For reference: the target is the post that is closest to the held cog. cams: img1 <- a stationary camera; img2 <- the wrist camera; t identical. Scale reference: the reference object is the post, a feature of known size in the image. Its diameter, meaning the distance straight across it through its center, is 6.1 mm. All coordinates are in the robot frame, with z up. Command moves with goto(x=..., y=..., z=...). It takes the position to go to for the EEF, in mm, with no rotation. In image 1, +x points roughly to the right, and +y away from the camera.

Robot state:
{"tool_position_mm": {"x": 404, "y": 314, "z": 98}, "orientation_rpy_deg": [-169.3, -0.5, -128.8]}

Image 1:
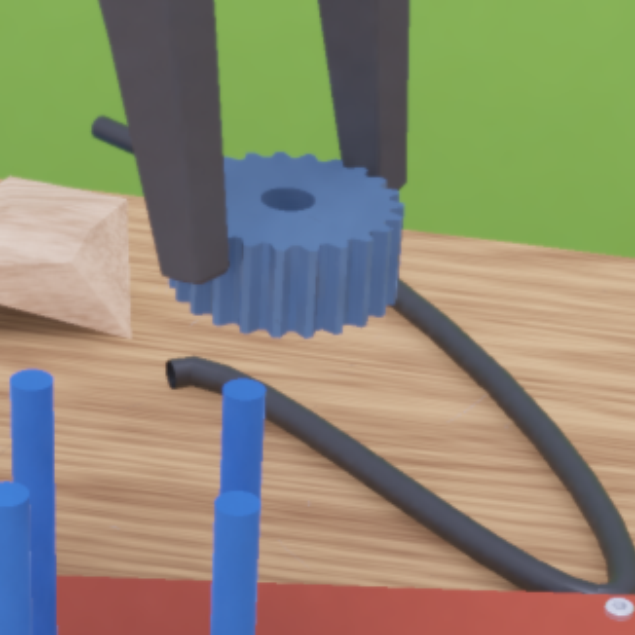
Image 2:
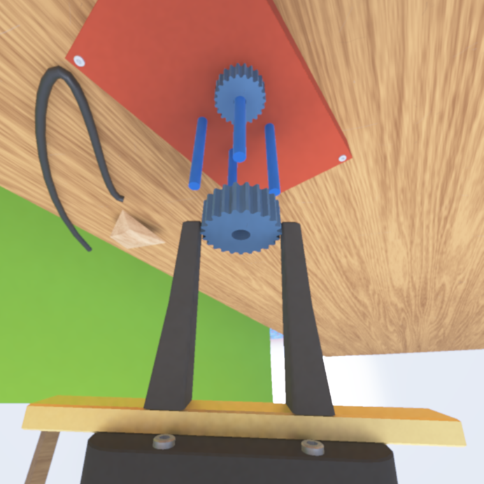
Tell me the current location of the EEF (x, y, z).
{"x": 404, "y": 314, "z": 98}

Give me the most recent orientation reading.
[-169.3, -0.5, -128.8]

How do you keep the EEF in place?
goto(x=404, y=314, z=98)
